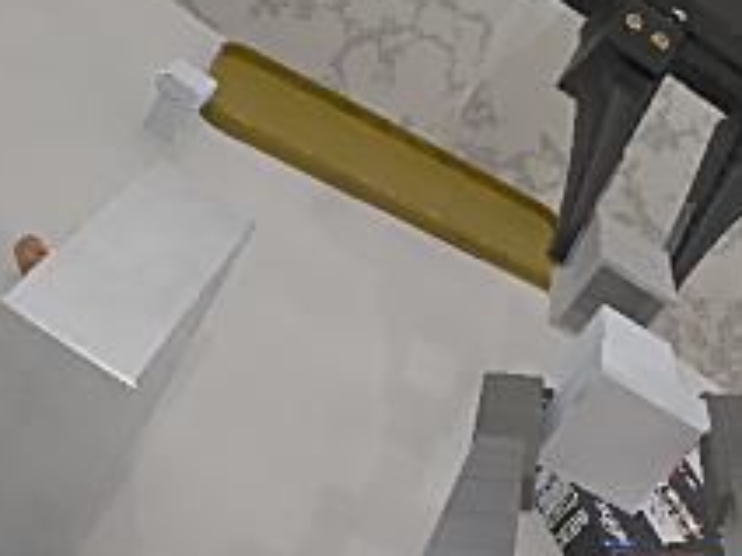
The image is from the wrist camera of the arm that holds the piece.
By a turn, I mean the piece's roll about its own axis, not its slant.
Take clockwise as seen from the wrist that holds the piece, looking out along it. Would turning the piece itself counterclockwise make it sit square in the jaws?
Yes
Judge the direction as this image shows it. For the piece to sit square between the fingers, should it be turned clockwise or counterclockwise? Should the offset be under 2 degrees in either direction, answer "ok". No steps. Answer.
Counterclockwise
